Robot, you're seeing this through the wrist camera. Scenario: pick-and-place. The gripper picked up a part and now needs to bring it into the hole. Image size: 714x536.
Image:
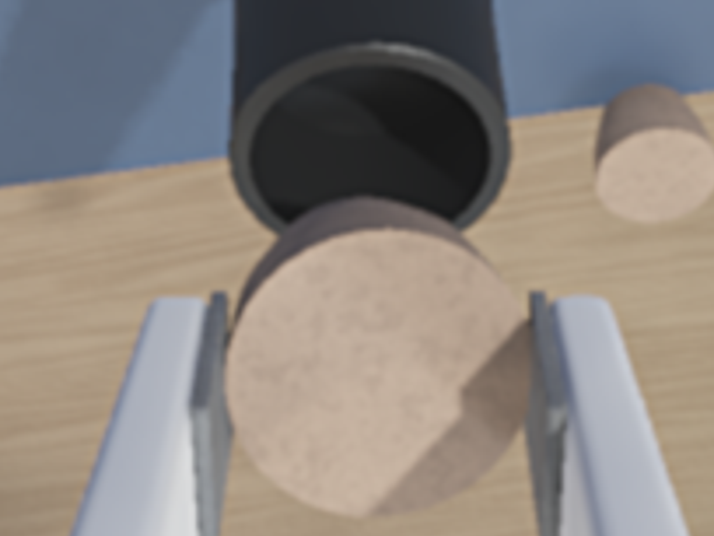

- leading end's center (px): (360, 297)
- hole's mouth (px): (370, 161)
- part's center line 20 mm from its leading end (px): (377, 362)
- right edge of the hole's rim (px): (491, 156)
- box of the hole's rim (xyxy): [249, 64, 491, 248]
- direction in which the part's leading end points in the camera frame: [-0.09, -0.32, 0.94]
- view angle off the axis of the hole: 40.8°
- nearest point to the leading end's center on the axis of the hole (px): (376, 289)
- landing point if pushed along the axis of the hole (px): (355, 168)
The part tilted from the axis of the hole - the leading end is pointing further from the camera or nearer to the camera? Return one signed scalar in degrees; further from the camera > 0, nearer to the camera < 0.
24.2
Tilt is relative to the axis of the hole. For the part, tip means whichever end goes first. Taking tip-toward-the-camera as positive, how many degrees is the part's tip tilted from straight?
-24.2 degrees
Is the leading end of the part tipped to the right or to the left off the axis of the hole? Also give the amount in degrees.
left, 4.9°
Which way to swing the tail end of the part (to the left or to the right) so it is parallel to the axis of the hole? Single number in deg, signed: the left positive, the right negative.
4.9
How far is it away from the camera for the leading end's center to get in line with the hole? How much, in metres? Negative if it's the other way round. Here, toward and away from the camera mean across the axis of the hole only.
-0.0012
